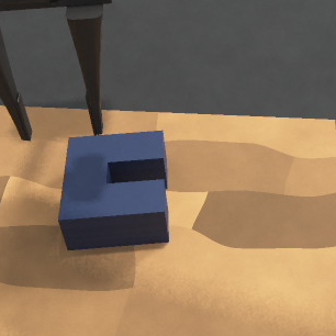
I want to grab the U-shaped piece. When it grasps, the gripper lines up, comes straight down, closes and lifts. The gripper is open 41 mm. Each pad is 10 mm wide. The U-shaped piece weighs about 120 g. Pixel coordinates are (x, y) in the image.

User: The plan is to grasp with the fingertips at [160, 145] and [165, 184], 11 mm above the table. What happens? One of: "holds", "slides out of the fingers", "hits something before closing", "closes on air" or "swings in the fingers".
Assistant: holds
